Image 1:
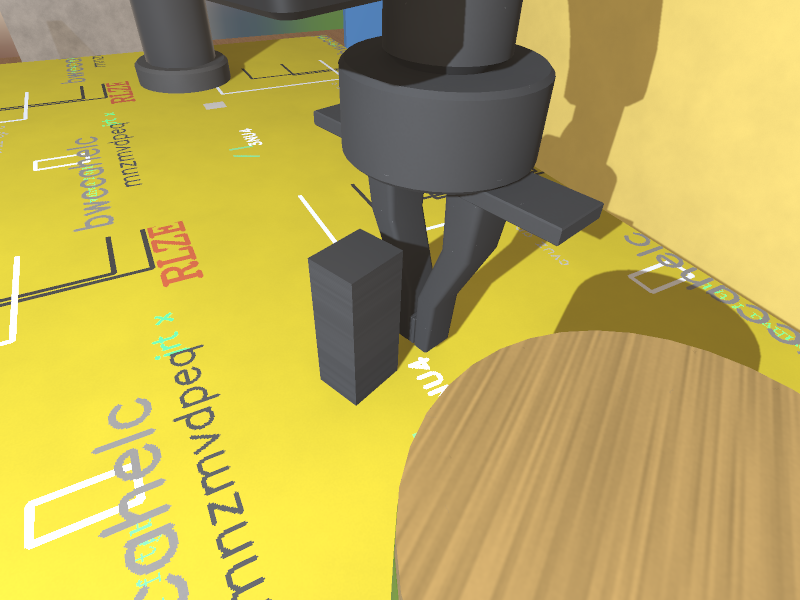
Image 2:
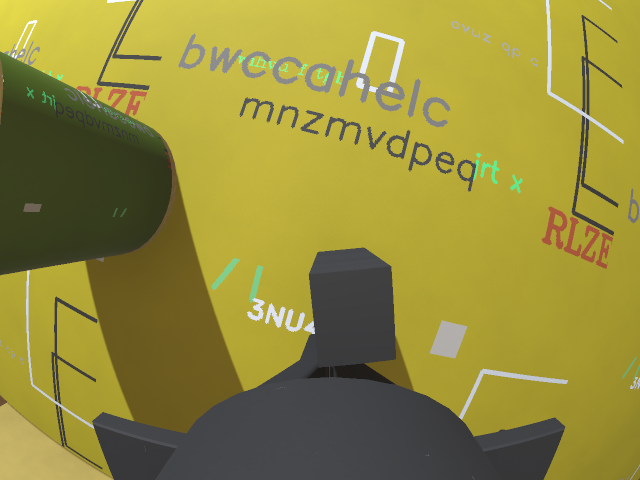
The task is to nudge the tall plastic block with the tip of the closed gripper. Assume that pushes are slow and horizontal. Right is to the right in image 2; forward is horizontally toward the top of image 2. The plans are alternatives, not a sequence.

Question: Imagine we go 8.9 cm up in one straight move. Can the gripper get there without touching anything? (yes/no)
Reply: yes

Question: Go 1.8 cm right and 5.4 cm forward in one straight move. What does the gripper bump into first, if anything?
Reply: The tall plastic block
